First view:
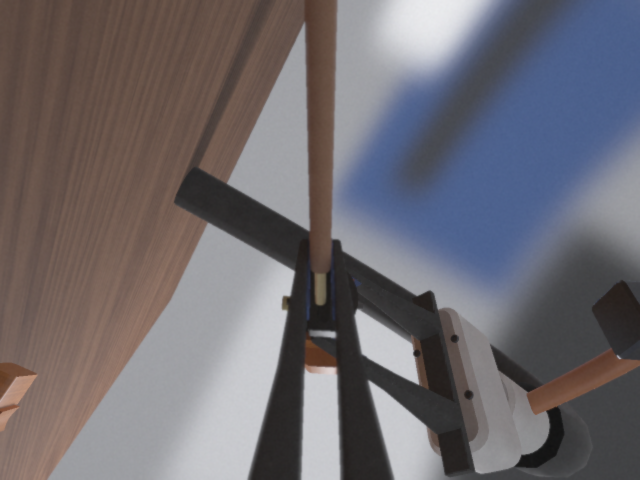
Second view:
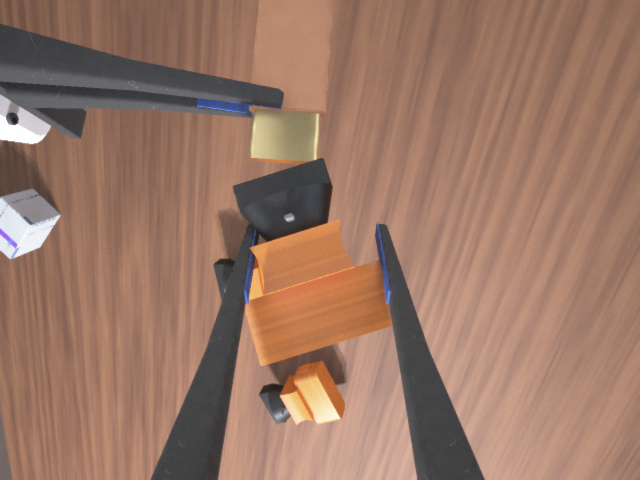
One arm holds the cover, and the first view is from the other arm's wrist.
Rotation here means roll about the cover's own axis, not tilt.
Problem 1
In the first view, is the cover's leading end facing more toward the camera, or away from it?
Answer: toward

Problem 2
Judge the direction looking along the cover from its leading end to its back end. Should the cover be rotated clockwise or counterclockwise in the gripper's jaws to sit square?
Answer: counterclockwise

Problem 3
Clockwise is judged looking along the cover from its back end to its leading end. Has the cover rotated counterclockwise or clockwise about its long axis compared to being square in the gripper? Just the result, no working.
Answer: counterclockwise

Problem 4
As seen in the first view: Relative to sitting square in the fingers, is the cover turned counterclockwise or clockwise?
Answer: clockwise

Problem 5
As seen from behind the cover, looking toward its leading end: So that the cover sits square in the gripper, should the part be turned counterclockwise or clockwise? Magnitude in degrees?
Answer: 4° clockwise
